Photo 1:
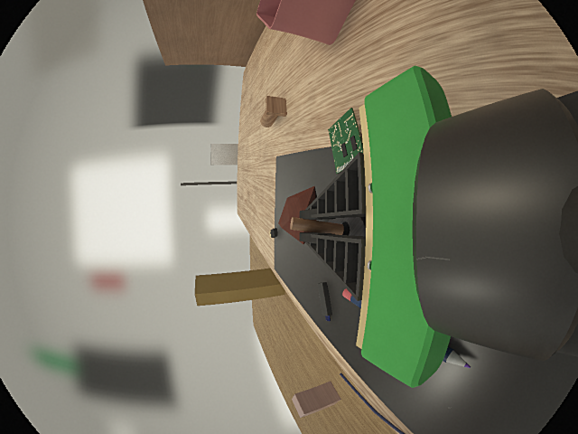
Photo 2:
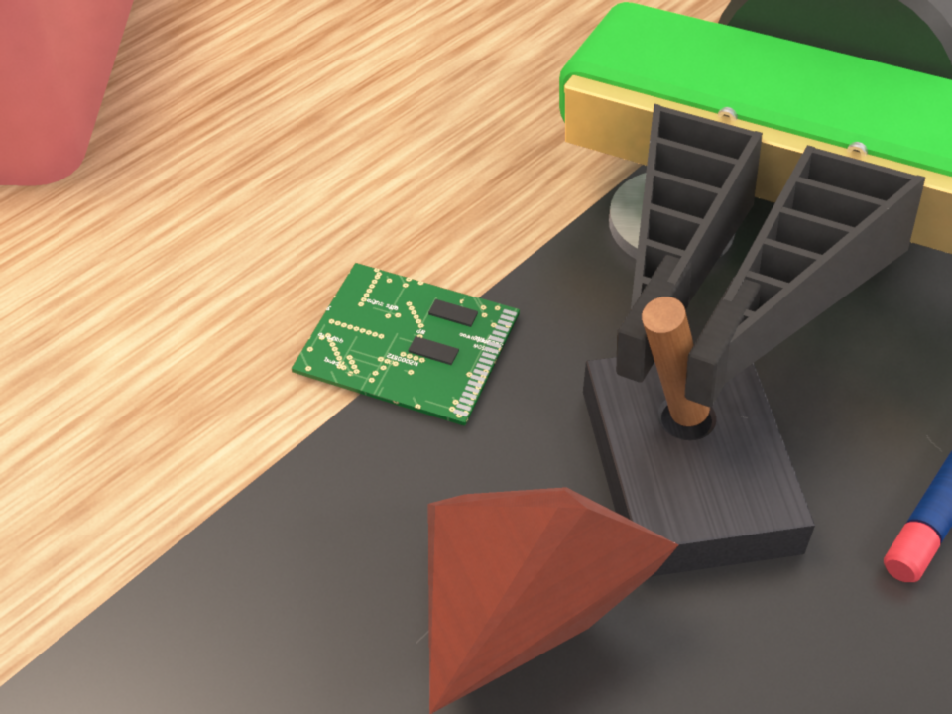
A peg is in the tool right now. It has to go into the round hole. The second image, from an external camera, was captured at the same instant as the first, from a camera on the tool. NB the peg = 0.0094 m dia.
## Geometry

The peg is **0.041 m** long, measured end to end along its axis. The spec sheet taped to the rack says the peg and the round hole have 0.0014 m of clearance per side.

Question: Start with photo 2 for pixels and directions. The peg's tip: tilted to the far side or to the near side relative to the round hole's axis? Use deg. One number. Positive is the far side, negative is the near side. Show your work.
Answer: Tip at (689, 409)
30 mm back along its center line: (670, 341)
If it were straight, that would be at (706, 328)
The difference has a component of 16.4 px to the near side
At about 3.38 px/mm, that's 16.4 / 3.38 = 4.9 mm
Its tail end leans asin(4.9 / 30) = 9° that way, so its tip points to the far side
So: 9
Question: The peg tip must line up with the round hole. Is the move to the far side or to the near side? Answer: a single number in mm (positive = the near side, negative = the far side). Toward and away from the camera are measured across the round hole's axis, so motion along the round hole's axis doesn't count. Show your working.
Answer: Photo 2: tip at (689, 409), round hole at (687, 416)
Photo 1: tip at (341, 230), round hole at (344, 229)
Let g be the gap along the axis, d the offset away from photo 2's camera, and s the offset to the right in photo 2
s ≈ 0.3 mm
In photo 2 it looks 1.9 mm out along the axis: 0.61 g + 0.79 d = 1.9
In photo 1 it looks 2.6 mm out along the axis: 0.8 g - 0.59 d - 0.1 s = 2.6
Solving: g = 3.2 mm, d = -0.1 mm
So: -0.1
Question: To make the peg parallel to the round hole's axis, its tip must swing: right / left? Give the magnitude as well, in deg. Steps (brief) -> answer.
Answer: Tip at (689, 409)
30 mm back along its center line: (670, 341)
If it were straight, that would be at (706, 328)
The difference has a component of 32.3 px left
At about 4.54 px/mm, that's 32.3 / 4.54 = 7.1 mm
Its tail end leans asin(7.1 / 30) = 14° that way, so its tip points right
So: 14° left
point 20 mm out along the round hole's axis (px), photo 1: (323, 231)
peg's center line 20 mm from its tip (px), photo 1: (317, 226)
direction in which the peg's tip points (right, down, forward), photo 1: [0.98, 0.14, 0.15]
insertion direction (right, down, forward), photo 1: [0.93, -0.05, 0.37]
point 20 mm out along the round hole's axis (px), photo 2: (697, 364)
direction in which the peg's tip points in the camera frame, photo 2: [0.27, 0.54, 0.80]
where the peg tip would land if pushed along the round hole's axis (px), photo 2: (688, 417)
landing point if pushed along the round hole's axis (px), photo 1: (344, 229)
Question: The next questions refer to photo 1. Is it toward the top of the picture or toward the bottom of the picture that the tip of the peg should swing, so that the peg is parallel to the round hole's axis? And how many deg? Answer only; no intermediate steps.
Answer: 12° up
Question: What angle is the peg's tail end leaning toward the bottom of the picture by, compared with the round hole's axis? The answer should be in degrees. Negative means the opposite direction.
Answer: -12
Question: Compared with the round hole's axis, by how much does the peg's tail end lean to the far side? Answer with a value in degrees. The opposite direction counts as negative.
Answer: 12
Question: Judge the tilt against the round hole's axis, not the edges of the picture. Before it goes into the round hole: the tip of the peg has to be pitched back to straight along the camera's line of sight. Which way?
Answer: Away from the lens
